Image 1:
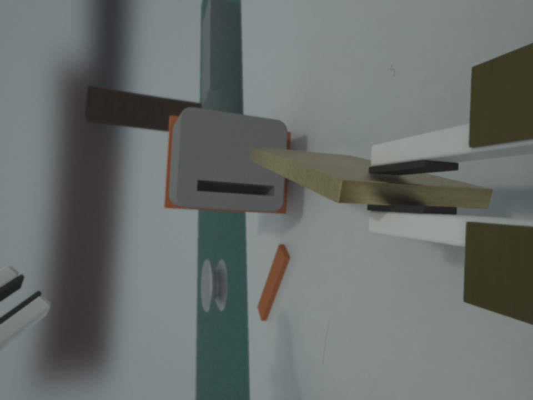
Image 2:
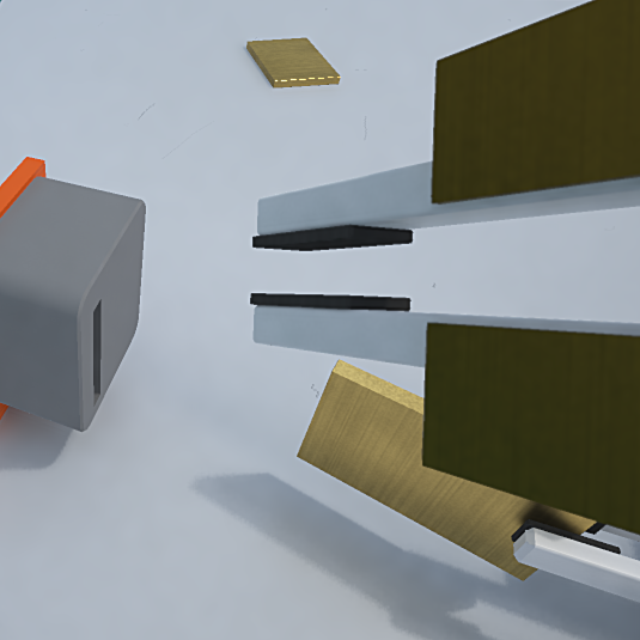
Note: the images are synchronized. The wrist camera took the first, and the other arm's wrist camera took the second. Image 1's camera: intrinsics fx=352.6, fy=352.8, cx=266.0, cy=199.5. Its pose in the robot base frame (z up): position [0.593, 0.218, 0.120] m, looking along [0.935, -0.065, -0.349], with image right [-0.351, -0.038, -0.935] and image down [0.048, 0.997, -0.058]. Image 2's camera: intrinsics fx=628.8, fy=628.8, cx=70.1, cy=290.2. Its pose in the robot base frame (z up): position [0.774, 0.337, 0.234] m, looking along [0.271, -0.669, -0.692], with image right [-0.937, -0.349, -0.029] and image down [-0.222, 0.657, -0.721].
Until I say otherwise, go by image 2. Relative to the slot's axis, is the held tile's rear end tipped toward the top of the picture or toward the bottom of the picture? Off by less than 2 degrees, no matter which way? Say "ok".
Down
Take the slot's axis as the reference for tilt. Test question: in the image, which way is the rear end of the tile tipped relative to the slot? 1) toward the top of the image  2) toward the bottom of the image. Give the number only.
2
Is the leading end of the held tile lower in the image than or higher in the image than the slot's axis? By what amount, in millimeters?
5 mm higher
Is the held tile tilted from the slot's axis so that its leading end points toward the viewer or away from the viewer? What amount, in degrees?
8.2 degrees away
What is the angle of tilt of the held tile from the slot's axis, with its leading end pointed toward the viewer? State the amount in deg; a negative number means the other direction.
-8.2
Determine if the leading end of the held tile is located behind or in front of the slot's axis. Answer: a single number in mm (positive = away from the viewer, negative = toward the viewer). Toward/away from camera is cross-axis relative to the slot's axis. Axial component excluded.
+16
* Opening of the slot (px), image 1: [237, 188]
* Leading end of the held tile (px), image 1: [303, 157]
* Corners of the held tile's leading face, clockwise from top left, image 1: [251, 146], [351, 155], [349, 167], [249, 159]
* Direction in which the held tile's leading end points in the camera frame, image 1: [-0.33, -0.25, 0.91]
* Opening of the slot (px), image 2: [97, 356]
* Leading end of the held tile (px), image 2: [315, 411]
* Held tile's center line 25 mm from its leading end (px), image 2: [387, 448]
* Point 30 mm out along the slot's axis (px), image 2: [175, 381]
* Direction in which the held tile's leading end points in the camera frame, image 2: [-0.79, -0.41, 0.45]
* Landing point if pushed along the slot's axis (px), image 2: [110, 347]
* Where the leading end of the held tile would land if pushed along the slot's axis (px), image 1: [252, 168]
